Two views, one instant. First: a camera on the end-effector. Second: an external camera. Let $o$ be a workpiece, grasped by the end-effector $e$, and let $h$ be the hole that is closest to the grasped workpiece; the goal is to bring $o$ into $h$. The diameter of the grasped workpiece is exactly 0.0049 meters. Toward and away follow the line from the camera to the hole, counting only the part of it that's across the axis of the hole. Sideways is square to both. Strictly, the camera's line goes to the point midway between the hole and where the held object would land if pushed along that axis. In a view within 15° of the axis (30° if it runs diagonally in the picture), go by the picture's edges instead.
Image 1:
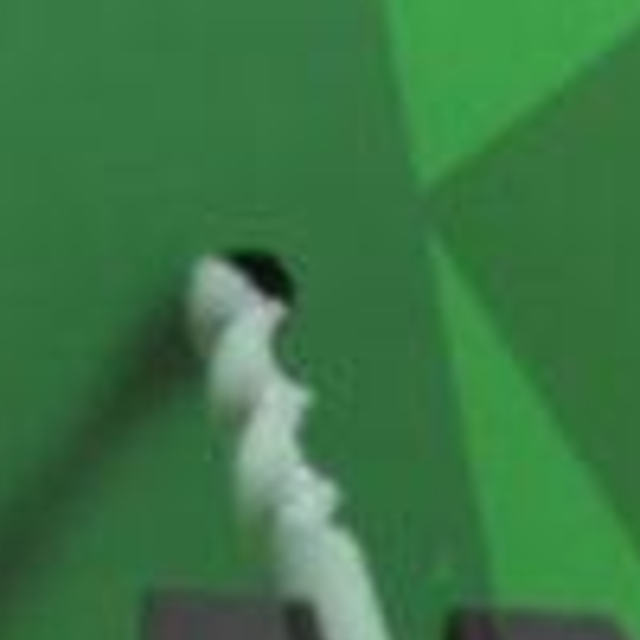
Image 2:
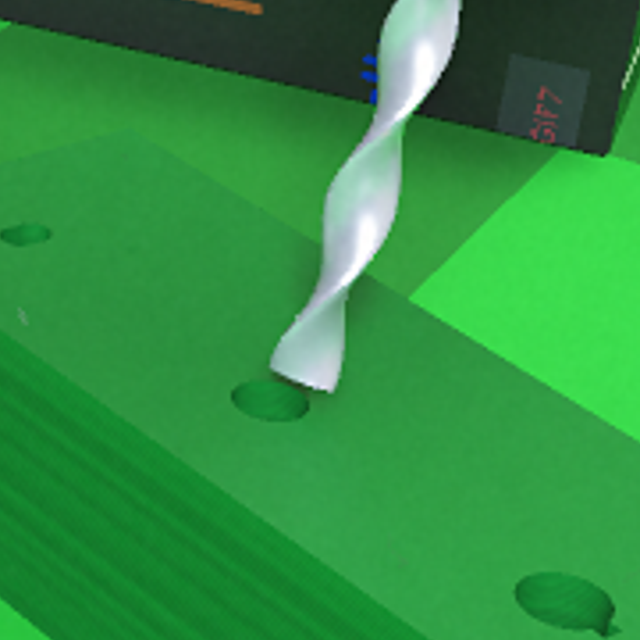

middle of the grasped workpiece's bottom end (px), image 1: (229, 294)
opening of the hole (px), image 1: (245, 299)
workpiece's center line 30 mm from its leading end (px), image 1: (289, 515)
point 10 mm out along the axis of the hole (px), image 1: (317, 342)
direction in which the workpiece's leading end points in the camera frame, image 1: [-0.03, -0.29, 0.96]
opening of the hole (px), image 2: (270, 401)
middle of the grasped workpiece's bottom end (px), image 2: (301, 378)
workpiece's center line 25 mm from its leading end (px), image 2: (416, 40)
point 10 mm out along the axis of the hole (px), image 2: (290, 276)
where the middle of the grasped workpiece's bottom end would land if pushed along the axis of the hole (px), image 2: (297, 403)
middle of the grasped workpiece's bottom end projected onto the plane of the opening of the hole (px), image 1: (215, 285)
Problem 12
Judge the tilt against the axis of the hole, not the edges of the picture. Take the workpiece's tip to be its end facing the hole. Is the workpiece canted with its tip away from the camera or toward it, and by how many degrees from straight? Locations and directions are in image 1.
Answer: Tip away from the camera, 10°
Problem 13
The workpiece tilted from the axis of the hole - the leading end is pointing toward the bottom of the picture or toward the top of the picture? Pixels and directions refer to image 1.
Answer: up
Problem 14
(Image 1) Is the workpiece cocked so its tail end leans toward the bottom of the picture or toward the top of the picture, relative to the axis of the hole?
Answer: down
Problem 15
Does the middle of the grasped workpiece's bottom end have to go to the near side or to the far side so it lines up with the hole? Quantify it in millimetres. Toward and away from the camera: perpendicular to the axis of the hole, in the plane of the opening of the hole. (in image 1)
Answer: far side, 1.9 mm
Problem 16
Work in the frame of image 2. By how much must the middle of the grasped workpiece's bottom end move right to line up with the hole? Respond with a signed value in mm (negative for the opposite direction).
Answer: -1.9
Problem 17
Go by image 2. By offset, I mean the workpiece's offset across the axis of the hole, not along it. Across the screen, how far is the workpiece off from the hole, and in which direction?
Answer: 1.9 mm to the right
